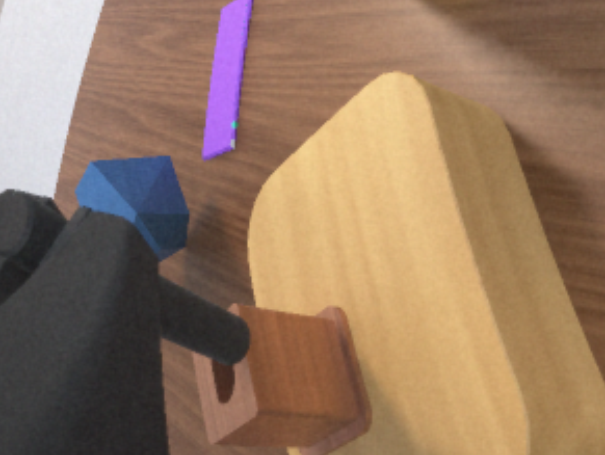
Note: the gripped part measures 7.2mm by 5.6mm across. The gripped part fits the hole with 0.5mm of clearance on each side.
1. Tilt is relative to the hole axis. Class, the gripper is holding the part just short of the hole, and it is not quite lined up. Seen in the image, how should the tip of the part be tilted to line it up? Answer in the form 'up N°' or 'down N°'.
up 10°
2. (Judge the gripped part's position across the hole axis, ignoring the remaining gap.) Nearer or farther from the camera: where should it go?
farther
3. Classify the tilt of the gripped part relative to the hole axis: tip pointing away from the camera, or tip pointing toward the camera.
Away
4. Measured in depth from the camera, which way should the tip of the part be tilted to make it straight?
Toward the camera
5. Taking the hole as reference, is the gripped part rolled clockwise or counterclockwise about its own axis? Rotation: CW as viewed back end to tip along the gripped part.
Clockwise
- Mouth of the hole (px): (221, 375)
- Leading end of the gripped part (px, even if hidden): (232, 340)
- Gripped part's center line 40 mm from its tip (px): (14, 224)
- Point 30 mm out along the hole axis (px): (25, 342)
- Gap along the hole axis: 1 mm
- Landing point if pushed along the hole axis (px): (241, 342)
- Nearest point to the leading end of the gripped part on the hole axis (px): (213, 374)
